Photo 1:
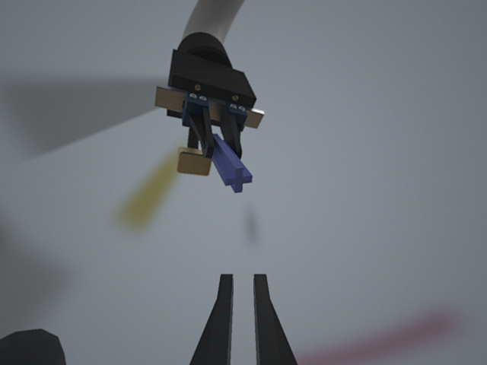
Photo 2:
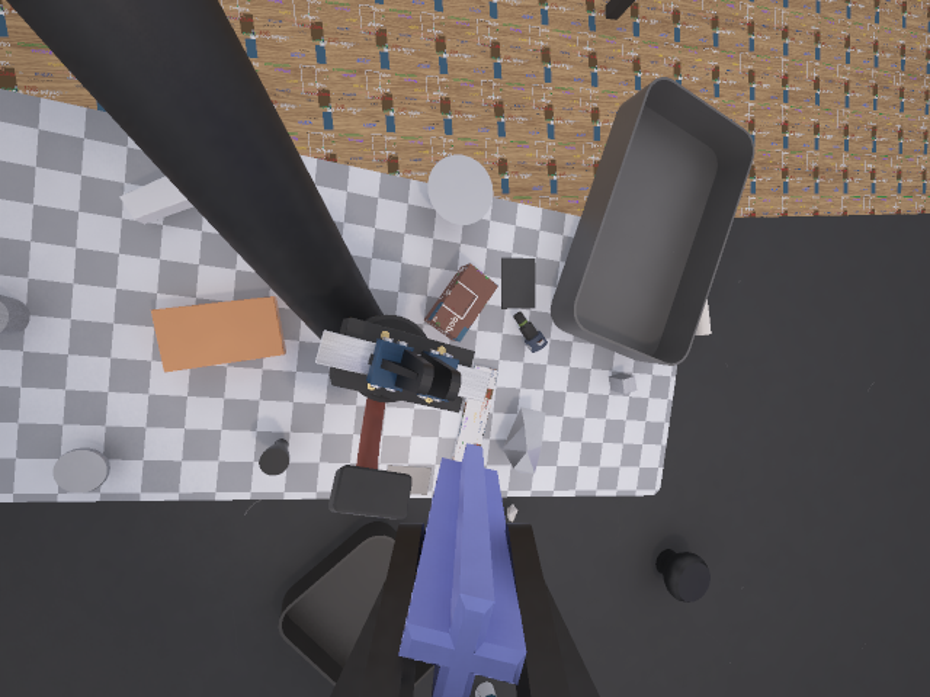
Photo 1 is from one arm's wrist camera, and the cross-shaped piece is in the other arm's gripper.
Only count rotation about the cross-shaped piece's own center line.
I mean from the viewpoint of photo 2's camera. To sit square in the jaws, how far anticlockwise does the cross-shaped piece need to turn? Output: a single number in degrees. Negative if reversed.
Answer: 13.9

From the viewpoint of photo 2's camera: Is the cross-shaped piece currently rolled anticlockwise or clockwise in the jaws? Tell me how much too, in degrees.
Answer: clockwise, 13.9 degrees
